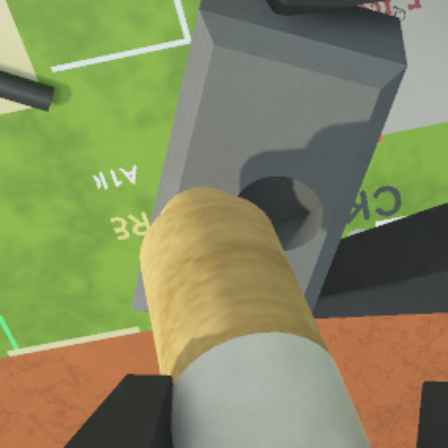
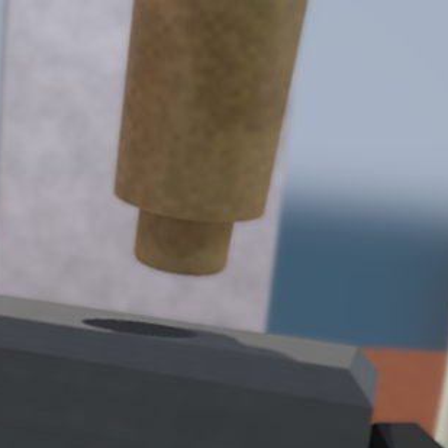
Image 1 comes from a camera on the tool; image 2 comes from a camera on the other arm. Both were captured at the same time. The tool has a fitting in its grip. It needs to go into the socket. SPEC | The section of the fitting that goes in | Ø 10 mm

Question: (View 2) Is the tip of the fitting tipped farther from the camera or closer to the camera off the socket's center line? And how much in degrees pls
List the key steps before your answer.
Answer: If it were straight, the fitting would be seen about 88° from end-on
It's seen about 73° from end-on
Its back end leans 88 - 73 = 15° closer to the camera, so its tip points farther from the camera
Answer: 15° farther

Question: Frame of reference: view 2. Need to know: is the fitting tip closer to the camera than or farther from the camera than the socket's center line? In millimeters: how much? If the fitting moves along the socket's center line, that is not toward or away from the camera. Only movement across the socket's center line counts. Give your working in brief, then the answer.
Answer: View 2: tip at x=179, y=261, socket at x=139, y=327
View 1: tip at x=199, y=221, socket at x=277, y=214
Let g be the gap along the axis, d the offset away from view 2's camera, and s the offset to the right in view 2
s ≈ 3.1 mm
In view 2 it looks 7.5 mm out along the axis: 0.99 g + 0.11 d = 7.5
In view 1 it looks -9.3 mm across the axis (right is positive): -1.0 d - 0.03 s = -9.3
Solving: g = 6.6 mm, d = 9.2 mm
Answer: 9.2 mm farther

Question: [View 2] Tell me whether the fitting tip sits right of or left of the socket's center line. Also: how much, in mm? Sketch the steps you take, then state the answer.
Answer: Tip at x=179, y=261, socket at x=139, y=327
Gap along the axis ≈ 6.5 mm
Pushed straight in, it lands at x=171, y=322
Its miss has a component of 30.9 px right
Scale that way ≈ 9.83 px/mm
Offset = 30.9 / 9.83 = 3.1 mm
Answer: 3.1 mm right
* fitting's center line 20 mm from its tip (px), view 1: x=232, y=326
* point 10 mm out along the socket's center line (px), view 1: x=275, y=262
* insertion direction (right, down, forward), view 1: [0.03, -0.63, 0.78]
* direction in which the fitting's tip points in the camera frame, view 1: [-0.24, -0.60, 0.76]
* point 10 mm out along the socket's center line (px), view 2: x=152, y=224
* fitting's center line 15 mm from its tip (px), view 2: x=201, y=117
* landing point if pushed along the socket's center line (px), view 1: x=204, y=191
